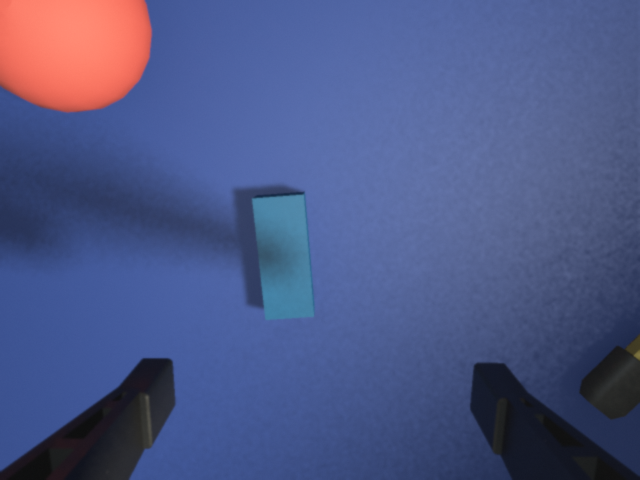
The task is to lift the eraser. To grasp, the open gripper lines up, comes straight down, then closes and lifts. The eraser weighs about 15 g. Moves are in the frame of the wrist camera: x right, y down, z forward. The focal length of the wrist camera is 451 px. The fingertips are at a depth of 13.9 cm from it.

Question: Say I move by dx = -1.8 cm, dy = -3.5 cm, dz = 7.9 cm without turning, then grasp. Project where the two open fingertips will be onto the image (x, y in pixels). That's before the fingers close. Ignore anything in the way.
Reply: [190, 257] and [379, 260]

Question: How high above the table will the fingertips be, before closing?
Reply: 0.9 cm

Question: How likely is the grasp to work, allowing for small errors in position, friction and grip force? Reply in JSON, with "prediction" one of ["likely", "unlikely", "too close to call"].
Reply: {"prediction": "likely"}

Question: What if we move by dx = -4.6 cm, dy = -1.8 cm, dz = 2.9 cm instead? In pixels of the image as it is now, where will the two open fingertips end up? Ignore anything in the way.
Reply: [76, 310] and [319, 313]

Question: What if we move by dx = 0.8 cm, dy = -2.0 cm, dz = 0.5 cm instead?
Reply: [203, 314] and [490, 318]

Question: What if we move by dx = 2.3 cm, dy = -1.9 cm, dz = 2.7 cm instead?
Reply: [260, 308] and [508, 312]
